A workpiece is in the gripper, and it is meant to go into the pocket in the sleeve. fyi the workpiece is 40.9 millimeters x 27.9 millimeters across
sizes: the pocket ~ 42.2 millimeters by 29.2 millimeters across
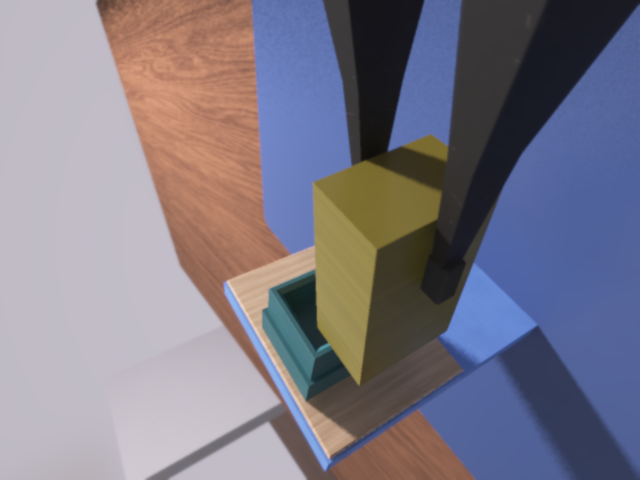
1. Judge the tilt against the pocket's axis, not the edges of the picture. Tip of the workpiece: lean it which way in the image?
Left

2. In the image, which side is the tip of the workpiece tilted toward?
Right

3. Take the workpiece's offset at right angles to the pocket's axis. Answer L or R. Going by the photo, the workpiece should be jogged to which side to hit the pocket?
L

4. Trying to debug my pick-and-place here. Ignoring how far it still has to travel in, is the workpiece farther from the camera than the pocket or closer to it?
Closer

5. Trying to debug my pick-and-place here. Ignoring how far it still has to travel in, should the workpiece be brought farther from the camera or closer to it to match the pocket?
Farther

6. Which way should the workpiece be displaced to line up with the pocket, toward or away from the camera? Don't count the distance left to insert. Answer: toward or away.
away
